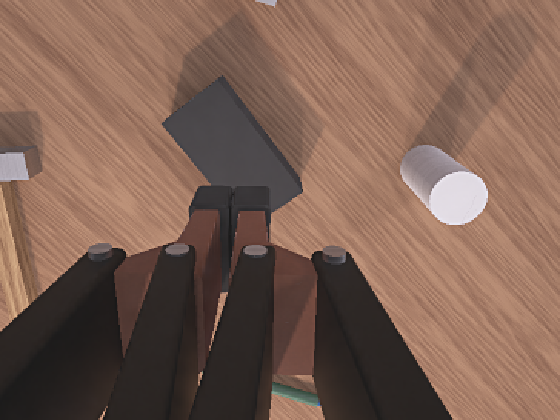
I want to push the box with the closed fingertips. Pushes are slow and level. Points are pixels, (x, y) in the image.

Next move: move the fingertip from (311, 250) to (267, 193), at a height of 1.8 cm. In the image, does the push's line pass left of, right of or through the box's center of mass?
Through it

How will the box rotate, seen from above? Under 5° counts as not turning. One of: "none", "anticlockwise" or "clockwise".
none
